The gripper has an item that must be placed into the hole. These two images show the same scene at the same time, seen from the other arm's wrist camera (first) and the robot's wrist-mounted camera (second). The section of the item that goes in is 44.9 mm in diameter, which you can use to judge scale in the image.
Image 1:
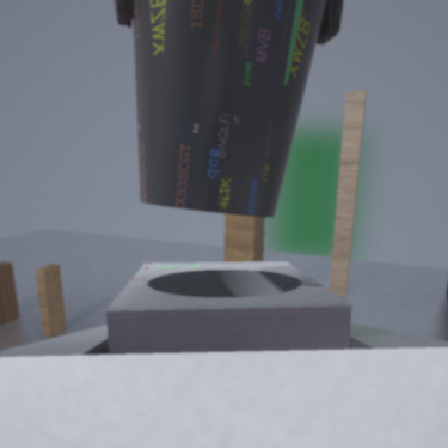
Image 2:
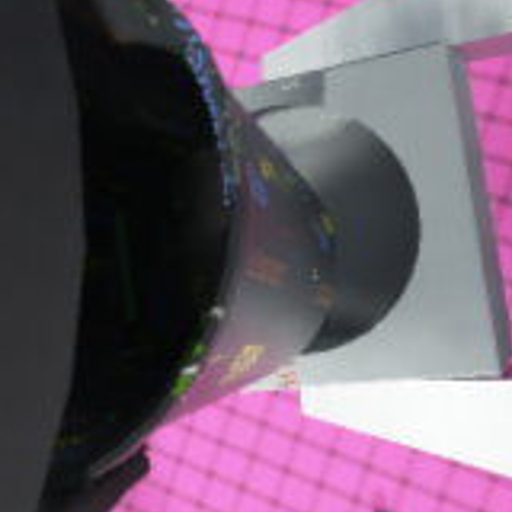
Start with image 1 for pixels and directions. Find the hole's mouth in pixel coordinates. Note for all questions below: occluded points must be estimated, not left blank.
(225, 281)
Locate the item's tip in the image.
(208, 209)
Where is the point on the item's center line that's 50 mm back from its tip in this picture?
(224, 47)
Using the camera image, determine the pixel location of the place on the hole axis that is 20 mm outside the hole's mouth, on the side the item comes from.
(224, 219)
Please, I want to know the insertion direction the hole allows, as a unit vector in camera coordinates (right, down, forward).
[0.00, 0.98, 0.20]
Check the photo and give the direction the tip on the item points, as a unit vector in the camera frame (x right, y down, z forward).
[-0.11, 0.97, 0.20]
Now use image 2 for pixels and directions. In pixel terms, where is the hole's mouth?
(287, 229)
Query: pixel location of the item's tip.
(212, 264)
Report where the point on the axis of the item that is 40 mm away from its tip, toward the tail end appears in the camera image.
(116, 243)
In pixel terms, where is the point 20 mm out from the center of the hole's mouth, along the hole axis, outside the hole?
(256, 230)
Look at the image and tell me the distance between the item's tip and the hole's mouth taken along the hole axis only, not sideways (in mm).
23 mm
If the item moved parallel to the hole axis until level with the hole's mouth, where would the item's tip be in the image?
(253, 259)
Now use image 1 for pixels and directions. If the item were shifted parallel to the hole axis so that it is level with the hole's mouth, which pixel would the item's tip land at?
(209, 277)
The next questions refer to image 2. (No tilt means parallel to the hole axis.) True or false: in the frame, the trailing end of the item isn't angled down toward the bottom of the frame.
True
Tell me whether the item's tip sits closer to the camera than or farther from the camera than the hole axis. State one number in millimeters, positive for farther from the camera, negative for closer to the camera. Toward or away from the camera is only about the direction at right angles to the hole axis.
8
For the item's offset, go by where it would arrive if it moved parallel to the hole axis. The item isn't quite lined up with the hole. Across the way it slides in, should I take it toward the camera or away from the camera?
toward
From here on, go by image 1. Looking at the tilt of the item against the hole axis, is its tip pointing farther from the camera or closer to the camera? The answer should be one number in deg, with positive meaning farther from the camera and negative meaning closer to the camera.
1
